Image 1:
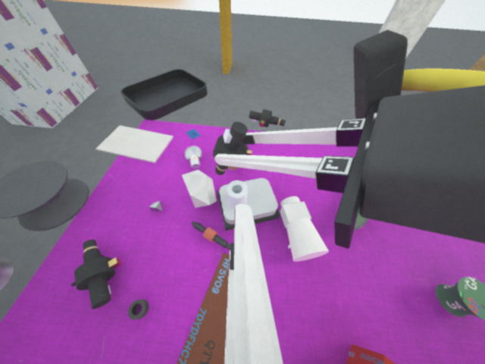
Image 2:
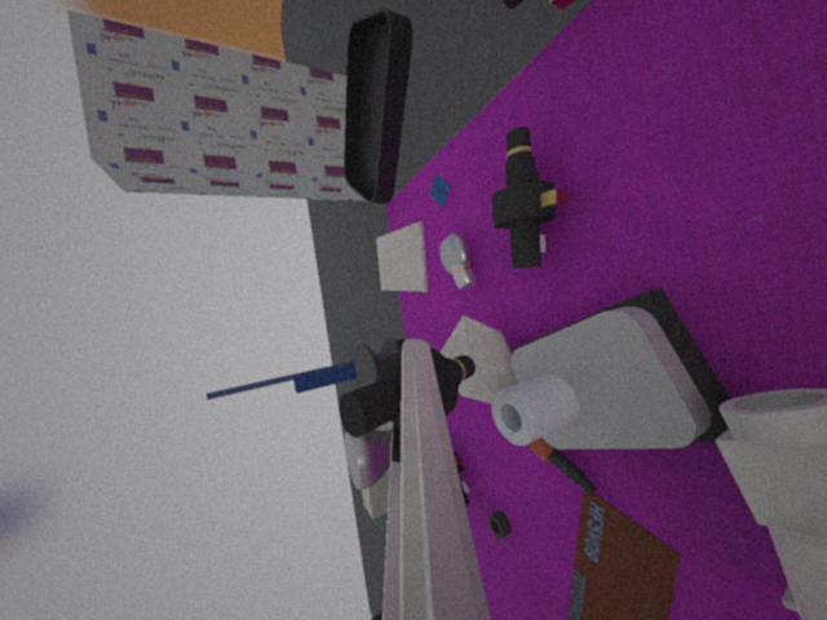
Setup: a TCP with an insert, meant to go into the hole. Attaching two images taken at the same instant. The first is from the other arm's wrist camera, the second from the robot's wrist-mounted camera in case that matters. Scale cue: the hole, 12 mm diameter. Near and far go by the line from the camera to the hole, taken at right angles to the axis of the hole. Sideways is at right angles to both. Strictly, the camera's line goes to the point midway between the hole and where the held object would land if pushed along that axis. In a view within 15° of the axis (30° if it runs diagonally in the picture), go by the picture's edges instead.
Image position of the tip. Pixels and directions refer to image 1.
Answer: (219, 171)

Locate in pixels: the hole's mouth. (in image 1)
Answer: (237, 188)

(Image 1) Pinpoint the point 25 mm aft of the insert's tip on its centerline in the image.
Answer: (225, 158)

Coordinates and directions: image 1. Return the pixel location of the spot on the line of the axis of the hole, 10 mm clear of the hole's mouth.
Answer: (237, 183)

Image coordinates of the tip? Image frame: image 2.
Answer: (465, 366)

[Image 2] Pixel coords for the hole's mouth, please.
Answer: (510, 417)

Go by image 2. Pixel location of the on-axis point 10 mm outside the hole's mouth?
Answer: (492, 425)

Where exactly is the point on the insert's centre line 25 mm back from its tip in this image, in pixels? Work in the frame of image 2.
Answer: (434, 379)

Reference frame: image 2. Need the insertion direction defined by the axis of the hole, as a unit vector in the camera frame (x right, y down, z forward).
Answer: [0.88, -0.14, 0.46]

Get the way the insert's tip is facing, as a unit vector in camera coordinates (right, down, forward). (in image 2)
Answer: [0.67, -0.09, 0.73]

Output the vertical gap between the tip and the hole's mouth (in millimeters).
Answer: 2.0

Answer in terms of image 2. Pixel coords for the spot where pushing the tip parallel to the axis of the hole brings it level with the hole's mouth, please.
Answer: (469, 365)

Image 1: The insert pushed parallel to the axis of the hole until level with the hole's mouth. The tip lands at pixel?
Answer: (219, 172)

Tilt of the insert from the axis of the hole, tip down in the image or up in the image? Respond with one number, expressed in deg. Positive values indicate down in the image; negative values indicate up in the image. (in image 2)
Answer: -6

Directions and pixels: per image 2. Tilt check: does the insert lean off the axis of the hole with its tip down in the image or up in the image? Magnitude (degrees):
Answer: 6° up

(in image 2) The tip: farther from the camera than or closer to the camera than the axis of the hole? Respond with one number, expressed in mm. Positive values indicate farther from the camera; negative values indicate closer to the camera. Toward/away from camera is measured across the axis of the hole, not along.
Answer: 14.2

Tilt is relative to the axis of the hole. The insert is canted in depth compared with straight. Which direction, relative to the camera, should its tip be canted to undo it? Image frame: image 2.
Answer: Toward the camera

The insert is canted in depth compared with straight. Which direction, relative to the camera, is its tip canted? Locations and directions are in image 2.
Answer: Away from the camera

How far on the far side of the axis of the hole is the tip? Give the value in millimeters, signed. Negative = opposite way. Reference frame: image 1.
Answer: 25.0

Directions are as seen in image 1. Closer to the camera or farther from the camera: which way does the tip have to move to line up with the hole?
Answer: Closer
